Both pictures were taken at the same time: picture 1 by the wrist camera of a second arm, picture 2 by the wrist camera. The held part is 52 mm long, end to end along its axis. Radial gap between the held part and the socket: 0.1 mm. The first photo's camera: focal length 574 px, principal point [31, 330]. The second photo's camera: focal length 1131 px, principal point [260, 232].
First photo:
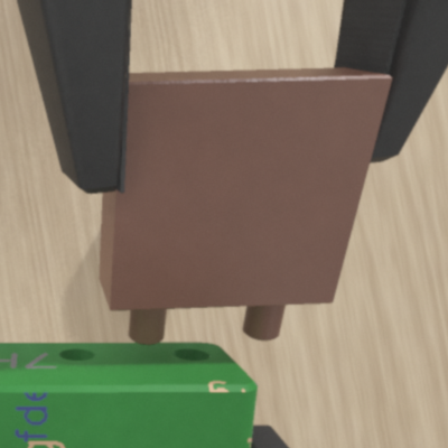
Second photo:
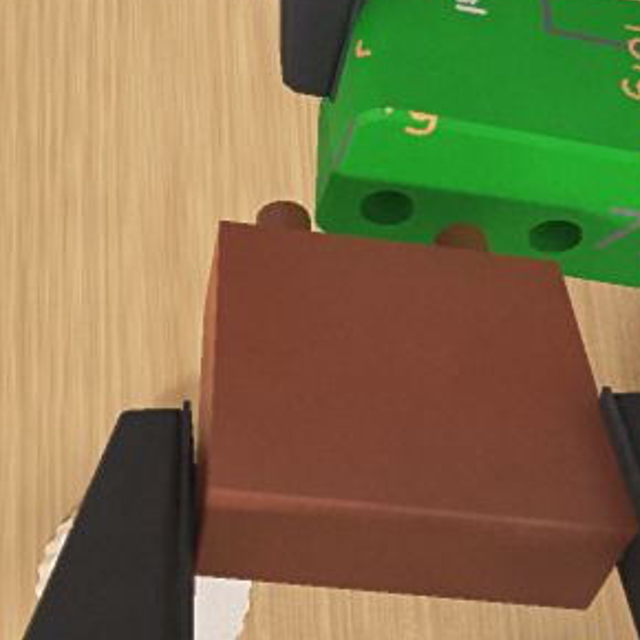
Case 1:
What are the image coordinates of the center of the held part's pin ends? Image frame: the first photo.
[203, 335]

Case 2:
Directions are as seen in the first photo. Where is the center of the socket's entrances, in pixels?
[134, 354]

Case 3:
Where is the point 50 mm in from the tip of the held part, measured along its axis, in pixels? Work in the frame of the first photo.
[239, 86]

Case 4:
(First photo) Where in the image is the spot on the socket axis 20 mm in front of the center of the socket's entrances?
[138, 264]

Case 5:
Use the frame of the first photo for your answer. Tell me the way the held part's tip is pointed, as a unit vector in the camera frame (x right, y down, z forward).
[0.02, 0.87, 0.49]

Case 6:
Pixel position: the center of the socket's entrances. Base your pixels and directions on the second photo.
[471, 222]

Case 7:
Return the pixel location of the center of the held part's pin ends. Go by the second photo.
[371, 229]

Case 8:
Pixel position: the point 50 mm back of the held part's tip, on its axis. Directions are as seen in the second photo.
[408, 539]

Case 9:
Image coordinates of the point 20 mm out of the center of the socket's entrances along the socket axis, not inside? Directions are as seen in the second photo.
[480, 342]

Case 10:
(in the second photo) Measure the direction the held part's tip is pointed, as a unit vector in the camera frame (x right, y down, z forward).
[0.00, -0.65, 0.76]

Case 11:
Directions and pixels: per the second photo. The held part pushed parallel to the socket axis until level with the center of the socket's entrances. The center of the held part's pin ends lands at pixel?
[371, 205]

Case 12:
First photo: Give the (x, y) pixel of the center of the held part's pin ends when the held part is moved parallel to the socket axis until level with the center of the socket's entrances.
[201, 354]

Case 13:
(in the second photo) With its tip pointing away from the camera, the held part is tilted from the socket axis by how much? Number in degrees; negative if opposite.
11.6

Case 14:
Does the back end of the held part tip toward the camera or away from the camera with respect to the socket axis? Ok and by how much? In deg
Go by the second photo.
Toward, 11.6°

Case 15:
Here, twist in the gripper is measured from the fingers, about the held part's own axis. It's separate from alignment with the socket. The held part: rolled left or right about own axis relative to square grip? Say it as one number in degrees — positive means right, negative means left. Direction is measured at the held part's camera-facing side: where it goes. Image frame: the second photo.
10.1

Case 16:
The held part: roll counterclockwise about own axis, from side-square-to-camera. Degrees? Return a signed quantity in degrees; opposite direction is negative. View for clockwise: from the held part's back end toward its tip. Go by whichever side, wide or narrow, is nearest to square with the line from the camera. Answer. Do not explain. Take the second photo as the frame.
-17.8

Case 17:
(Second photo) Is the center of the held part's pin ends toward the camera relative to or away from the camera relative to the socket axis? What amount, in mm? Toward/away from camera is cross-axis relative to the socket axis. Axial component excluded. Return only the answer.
Toward, 4.9 mm

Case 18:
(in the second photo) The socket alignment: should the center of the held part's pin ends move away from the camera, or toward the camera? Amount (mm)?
Away, 4.9 mm

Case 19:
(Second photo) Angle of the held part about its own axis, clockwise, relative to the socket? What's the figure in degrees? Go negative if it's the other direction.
-2.3

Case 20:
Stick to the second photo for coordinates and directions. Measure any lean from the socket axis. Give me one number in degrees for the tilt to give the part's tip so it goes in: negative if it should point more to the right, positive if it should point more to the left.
-4.9°

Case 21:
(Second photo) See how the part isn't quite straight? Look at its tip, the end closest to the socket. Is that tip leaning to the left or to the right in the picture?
Left

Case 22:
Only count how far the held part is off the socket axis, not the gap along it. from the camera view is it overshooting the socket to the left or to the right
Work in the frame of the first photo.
to the right

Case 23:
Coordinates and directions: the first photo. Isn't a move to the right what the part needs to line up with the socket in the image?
No
